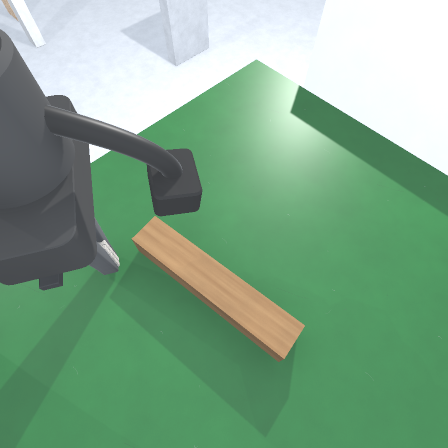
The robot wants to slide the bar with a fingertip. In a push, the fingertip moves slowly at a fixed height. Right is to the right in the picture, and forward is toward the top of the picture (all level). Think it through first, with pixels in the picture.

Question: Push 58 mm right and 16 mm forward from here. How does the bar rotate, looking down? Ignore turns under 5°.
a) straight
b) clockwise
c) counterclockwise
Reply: Center of mass: (212, 284)
Path: (110, 264) to (166, 250)
Looking along the push, its line passes 53 mm left of the center of mass.
Pushing on the left turns it clockwise.
Answer: b
